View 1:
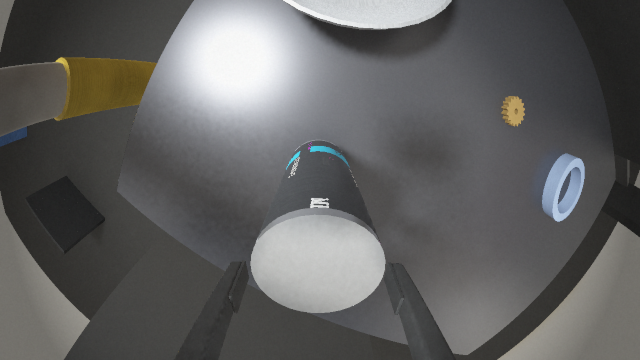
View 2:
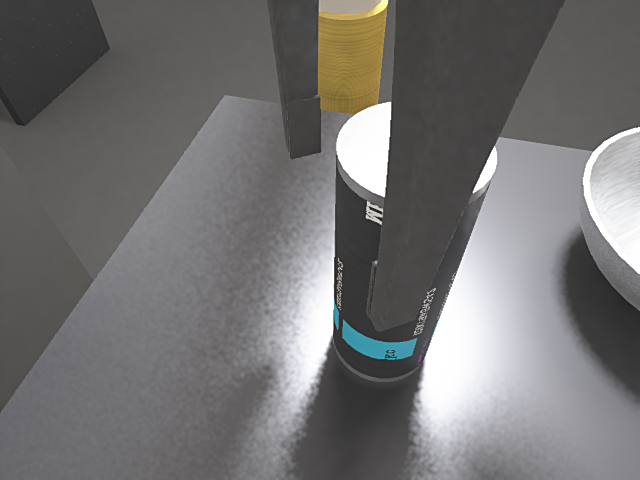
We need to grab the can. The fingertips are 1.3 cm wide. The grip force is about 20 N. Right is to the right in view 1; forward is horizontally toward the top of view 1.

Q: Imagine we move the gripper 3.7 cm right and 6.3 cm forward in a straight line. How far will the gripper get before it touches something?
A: About 2.8 cm
